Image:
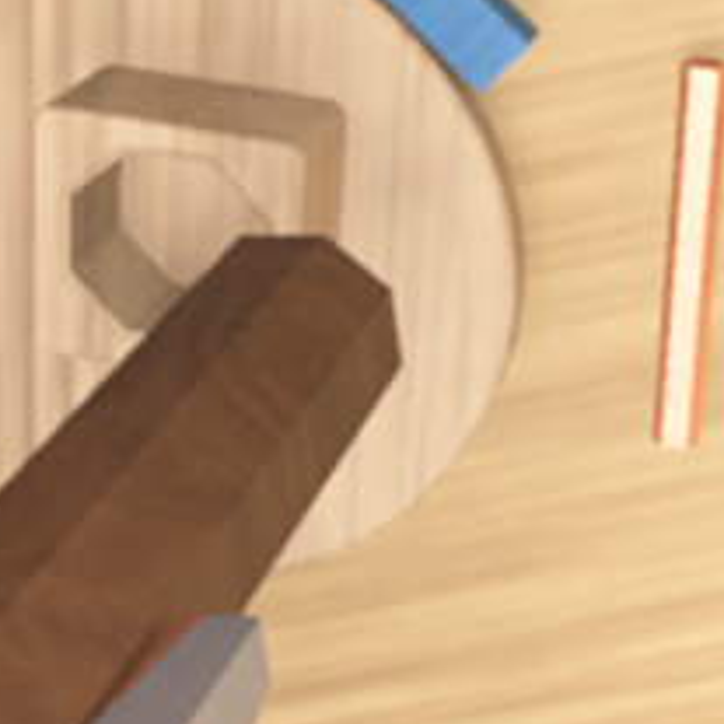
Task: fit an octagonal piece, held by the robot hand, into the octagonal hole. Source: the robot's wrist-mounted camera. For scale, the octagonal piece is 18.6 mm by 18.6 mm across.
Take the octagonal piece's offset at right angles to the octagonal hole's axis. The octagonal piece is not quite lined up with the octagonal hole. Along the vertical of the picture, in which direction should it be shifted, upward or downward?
Downward

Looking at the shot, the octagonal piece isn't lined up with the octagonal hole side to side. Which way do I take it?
Left

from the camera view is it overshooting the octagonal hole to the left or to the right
to the right

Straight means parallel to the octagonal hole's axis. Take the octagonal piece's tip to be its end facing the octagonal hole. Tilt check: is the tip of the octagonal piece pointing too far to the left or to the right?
right

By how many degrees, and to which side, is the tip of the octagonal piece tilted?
3° to the right

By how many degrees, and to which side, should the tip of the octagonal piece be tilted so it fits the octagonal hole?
3° to the left

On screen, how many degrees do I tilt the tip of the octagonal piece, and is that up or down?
3°, down
